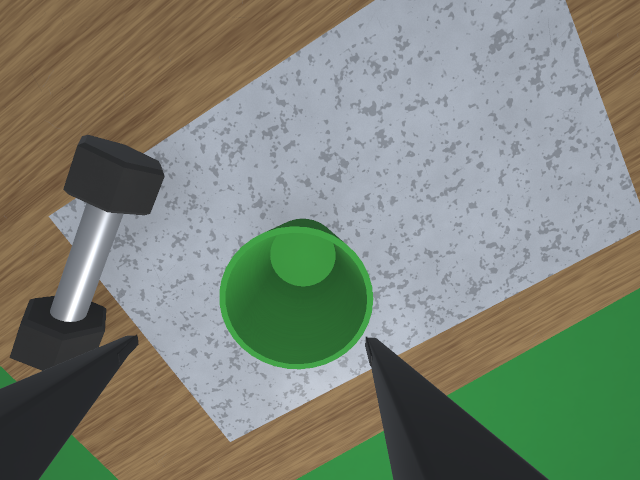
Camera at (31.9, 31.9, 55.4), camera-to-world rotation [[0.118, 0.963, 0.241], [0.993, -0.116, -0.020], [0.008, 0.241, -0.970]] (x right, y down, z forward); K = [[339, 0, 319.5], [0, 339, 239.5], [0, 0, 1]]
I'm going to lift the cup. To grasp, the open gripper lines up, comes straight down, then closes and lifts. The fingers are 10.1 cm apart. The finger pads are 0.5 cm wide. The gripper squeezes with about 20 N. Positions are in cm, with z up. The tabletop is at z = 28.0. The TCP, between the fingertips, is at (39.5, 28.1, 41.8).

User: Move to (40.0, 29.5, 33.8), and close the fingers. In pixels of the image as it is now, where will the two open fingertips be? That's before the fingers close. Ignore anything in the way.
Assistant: (220, 281) and (369, 283)

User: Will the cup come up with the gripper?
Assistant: Yes.
